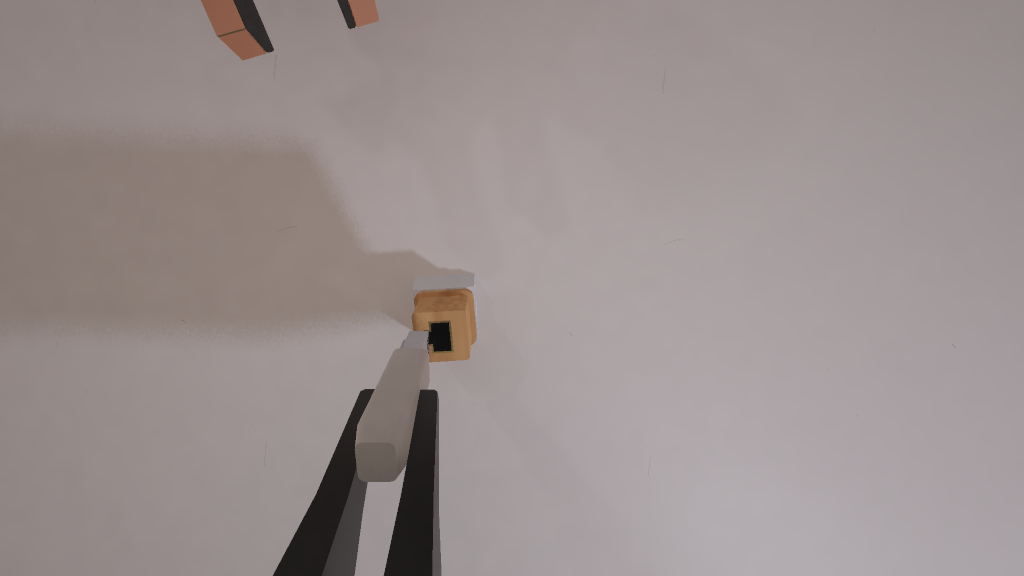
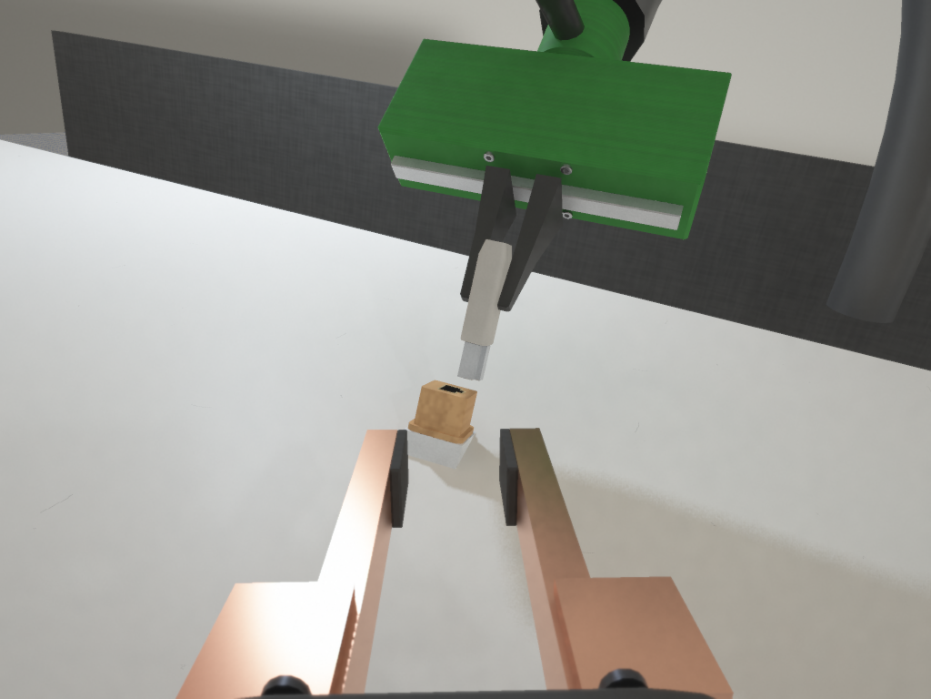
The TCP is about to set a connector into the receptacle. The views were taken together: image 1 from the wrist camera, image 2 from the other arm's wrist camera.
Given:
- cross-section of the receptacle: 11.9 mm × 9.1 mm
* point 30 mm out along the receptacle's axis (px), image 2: (465, 319)
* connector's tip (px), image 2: (468, 377)
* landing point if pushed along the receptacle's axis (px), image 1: (422, 336)
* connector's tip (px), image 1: (419, 345)
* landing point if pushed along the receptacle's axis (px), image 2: (465, 393)
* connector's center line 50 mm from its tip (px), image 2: (495, 258)
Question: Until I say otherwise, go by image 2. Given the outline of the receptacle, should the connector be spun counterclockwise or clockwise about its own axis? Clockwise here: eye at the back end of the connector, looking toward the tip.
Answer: counterclockwise
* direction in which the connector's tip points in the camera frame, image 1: [-0.02, -0.31, 0.95]
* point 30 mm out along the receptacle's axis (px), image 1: (429, 380)
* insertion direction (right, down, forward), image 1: [-0.02, -0.31, 0.95]
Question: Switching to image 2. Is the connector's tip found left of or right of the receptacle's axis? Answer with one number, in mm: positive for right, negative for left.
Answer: 6.5
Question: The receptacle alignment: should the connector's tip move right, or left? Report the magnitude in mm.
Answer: left, 6.5 mm
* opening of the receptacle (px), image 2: (450, 388)
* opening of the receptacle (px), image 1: (441, 337)
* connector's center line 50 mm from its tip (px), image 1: (383, 441)
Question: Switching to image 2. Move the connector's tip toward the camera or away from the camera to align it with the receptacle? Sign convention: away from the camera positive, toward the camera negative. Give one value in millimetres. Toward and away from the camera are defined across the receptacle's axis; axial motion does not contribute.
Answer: 2.1
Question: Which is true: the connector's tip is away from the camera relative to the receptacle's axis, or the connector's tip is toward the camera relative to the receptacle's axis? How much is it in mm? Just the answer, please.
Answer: toward, 2.1 mm
